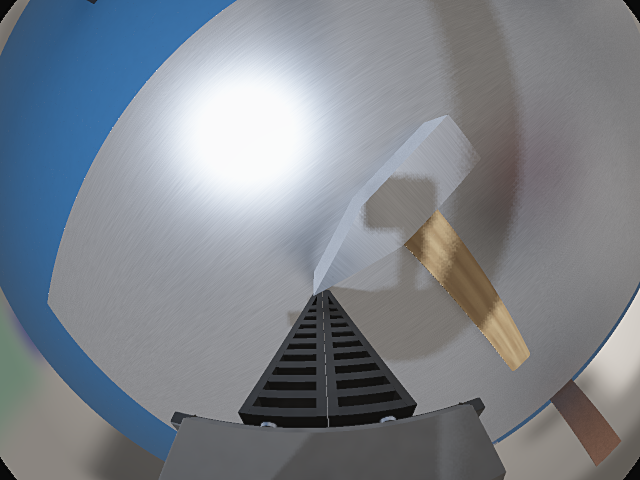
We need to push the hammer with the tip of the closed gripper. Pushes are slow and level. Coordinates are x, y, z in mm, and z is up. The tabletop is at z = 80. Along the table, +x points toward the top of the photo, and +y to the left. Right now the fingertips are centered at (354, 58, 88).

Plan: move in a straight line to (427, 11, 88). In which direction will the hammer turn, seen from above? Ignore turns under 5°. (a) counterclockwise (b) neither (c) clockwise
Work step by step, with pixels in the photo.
The push goes from (322, 296) to (403, 183).
In the photo, it goes mostly up.
The center of mass is at (414, 213). Projected to the push's height, it's at (410, 210).
The push's line passes left of the center of mass.
Pushing up, left of the center of mass, turns it clockwise.
Answer: c
